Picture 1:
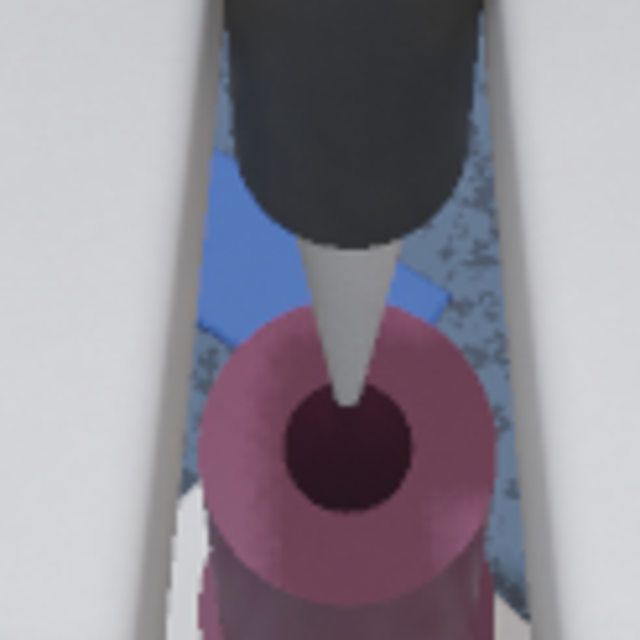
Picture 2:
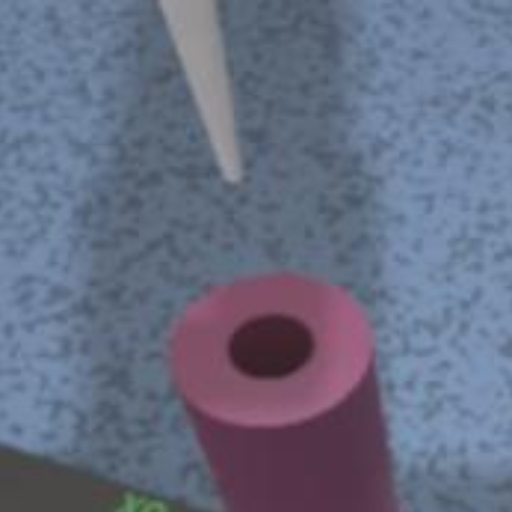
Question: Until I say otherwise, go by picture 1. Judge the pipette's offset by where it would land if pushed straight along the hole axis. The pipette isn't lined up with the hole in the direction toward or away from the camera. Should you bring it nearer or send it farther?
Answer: Farther
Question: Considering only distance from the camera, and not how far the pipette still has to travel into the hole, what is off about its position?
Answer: It is too close to the camera
